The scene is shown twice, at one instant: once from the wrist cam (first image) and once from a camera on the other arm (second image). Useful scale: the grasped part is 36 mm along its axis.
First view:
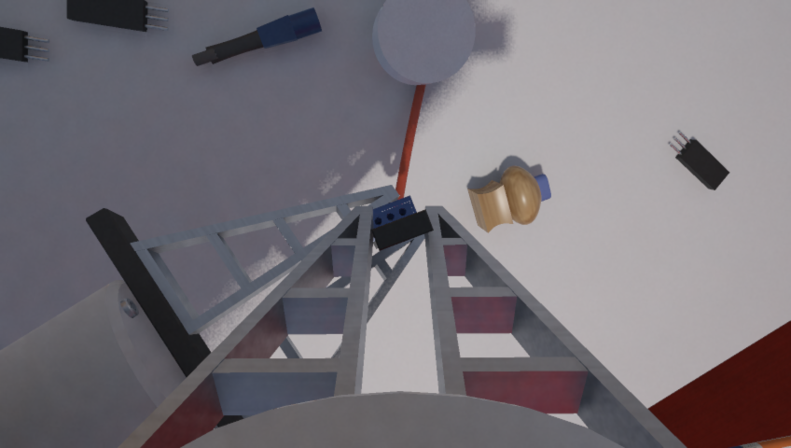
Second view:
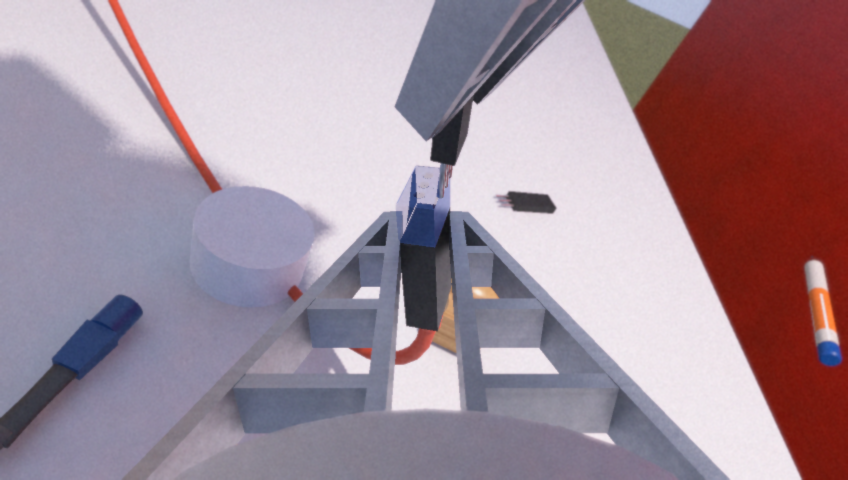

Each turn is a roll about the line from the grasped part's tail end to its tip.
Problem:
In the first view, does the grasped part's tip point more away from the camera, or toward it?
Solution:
away
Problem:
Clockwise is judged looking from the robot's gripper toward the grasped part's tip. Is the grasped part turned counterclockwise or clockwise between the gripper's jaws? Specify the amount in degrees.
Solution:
counterclockwise, 20°
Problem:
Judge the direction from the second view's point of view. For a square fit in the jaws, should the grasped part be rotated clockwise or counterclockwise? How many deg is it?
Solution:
clockwise, 20°
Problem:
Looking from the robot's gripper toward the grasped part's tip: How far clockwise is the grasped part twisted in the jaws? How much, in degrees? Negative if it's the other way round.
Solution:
-20
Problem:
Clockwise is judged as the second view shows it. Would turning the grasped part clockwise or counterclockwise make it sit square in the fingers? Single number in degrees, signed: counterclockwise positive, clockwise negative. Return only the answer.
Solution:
-20
